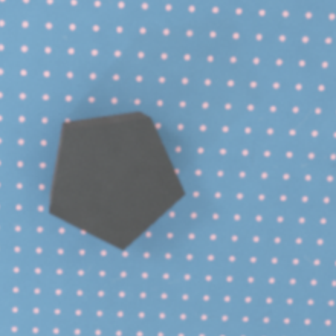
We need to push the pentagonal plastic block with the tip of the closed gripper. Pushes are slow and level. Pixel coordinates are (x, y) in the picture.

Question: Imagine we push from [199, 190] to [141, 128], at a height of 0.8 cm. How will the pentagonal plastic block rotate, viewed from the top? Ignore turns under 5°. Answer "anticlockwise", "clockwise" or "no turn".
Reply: anticlockwise
